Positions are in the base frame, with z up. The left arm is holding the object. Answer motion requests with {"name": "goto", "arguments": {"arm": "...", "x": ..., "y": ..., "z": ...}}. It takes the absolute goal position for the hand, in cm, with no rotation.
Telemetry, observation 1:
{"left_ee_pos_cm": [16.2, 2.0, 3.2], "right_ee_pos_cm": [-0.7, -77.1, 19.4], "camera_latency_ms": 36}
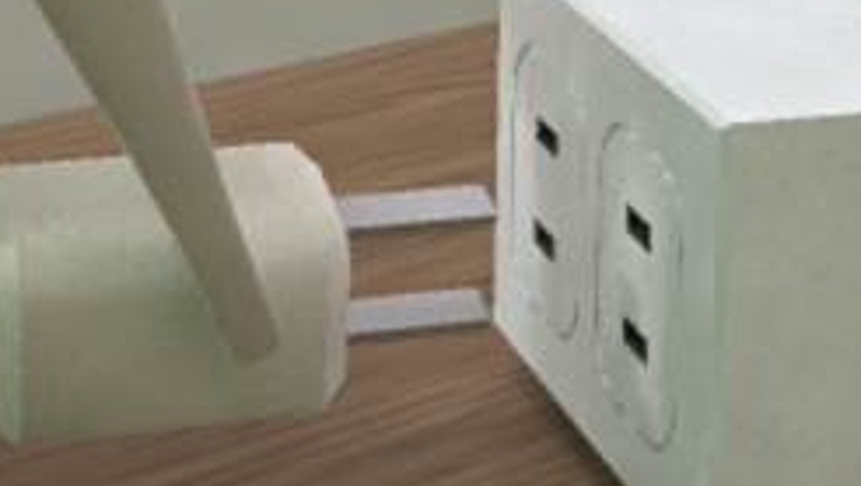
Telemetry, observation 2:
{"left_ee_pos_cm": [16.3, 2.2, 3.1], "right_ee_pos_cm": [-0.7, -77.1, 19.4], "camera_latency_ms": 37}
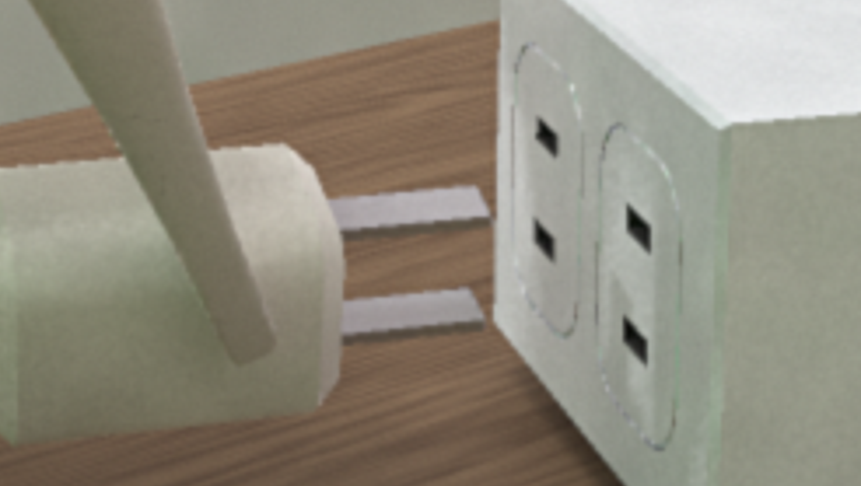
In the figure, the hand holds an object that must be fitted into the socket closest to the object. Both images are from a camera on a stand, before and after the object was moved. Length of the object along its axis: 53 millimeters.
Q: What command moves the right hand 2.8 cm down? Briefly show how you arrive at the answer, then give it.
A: Now at [-0.7, -77.1, 19.4]
Move by [0.0, 0.0, -2.8]
x: -0.7 + 0.0 = -0.7
y: -77.1 + 0.0 = -77.1
z: 19.4 - 2.8 = 16.6
Answer: {"name": "goto", "arguments": {"arm": "right", "x": -0.7, "y": -77.1, "z": 16.6}}
